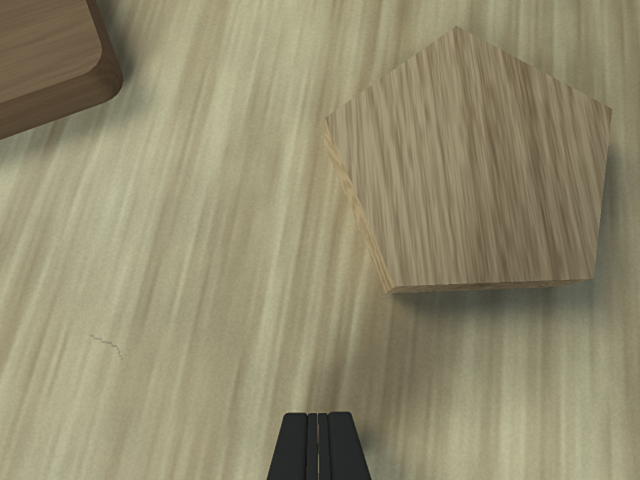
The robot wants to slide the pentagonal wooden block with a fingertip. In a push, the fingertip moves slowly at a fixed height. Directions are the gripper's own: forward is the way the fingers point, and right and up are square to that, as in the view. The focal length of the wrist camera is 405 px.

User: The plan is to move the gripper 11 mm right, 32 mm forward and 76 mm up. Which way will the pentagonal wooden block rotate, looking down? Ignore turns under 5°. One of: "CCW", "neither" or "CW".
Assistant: CW

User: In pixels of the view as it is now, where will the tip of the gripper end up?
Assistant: (350, 142)

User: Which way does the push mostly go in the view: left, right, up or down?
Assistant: up
